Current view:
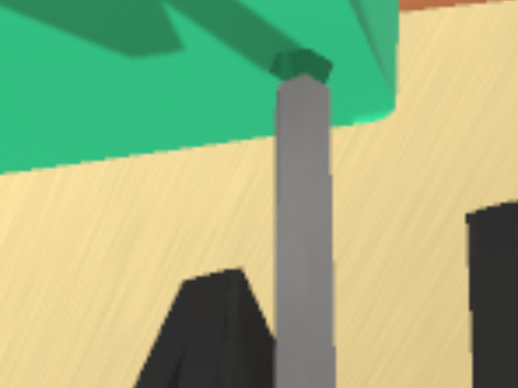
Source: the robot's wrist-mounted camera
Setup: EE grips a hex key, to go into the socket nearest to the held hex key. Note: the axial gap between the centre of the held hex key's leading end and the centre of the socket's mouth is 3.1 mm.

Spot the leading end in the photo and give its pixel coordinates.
(302, 94)
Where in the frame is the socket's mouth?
(301, 68)
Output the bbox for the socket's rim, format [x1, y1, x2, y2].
[269, 48, 333, 87]
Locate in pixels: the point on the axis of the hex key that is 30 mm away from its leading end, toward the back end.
(304, 330)
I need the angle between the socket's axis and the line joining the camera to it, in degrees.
53°
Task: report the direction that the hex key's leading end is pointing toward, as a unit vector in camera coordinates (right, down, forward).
[-0.02, -0.73, 0.68]
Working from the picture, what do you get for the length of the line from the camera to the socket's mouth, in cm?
19.3 cm
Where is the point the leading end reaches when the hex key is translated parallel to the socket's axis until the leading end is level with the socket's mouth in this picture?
(304, 68)
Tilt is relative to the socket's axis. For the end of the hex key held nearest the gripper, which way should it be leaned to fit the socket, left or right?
left
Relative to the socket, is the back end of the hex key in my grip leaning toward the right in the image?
Yes
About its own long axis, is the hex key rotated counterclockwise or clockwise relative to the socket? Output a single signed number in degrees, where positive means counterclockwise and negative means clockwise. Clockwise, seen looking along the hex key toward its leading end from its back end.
+7
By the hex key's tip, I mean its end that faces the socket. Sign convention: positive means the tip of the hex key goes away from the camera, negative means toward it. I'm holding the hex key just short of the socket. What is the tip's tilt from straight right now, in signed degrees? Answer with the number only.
13
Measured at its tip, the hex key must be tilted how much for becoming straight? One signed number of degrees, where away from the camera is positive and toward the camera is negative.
-13°
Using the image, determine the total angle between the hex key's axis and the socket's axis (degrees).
14°
